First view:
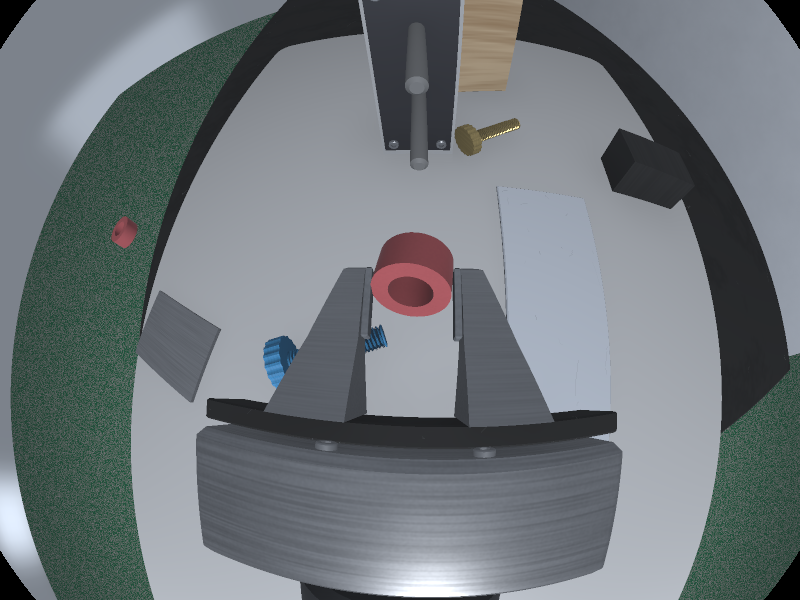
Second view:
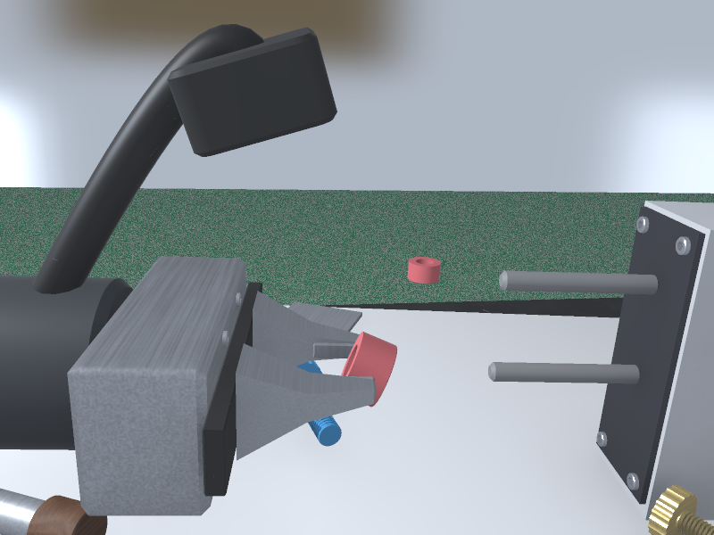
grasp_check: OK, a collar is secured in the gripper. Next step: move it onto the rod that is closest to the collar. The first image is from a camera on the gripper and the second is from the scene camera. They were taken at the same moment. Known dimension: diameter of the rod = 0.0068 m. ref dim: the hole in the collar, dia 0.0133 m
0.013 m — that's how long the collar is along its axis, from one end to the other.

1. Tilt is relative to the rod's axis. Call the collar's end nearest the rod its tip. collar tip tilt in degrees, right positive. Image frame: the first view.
7
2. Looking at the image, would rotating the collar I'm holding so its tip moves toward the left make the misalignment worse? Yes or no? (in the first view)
No
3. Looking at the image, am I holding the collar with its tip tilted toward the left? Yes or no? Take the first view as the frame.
No
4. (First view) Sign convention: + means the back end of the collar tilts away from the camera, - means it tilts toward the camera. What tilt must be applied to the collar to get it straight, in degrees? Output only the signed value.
+21
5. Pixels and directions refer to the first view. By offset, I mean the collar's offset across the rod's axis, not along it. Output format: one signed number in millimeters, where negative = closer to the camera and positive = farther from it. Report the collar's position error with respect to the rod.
2.8
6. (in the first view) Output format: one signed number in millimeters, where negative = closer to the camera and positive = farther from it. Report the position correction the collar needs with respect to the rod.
-2.8
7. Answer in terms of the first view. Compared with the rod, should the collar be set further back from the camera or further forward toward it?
Further forward
